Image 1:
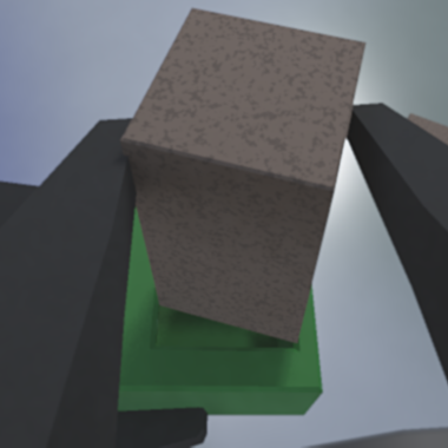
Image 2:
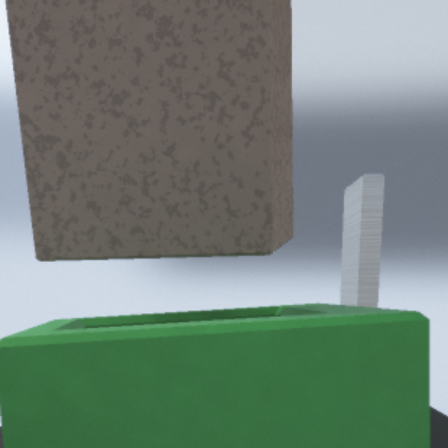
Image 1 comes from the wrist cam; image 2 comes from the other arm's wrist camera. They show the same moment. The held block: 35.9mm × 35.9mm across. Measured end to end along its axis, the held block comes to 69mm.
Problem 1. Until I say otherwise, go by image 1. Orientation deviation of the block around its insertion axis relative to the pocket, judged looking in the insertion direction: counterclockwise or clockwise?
clockwise
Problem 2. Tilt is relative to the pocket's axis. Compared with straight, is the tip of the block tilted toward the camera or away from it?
The tip is tilted 2° away from the camera.
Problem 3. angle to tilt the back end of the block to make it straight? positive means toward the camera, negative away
-2°
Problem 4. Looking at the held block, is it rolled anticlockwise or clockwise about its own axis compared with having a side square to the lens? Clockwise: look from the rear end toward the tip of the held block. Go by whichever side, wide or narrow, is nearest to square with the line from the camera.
clockwise
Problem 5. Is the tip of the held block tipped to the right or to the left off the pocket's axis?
right
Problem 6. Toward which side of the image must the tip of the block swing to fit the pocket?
Left
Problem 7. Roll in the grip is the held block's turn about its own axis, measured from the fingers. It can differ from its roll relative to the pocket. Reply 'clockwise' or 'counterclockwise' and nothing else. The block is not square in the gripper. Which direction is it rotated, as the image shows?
clockwise
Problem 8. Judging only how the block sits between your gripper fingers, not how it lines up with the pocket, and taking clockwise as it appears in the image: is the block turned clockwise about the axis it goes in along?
Yes
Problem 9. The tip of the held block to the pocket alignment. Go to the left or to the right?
left
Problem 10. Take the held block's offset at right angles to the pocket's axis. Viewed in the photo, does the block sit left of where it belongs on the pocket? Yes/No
No
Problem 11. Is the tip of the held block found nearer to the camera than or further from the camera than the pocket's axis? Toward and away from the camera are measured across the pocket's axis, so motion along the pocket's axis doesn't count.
further
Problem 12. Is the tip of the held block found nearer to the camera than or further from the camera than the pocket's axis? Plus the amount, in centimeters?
further, 0.14 cm
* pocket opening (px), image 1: [226, 279]
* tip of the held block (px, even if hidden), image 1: [246, 260]
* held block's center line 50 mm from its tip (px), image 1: [251, 149]
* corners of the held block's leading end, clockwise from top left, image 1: [205, 193], [321, 221], [295, 341], [162, 304]
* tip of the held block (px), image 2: [179, 249]
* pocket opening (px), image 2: [186, 316]
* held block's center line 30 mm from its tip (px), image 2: [167, 52]
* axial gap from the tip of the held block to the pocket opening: 1.11 cm
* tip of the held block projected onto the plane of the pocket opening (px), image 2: [183, 315]
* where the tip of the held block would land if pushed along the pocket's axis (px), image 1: [241, 278]
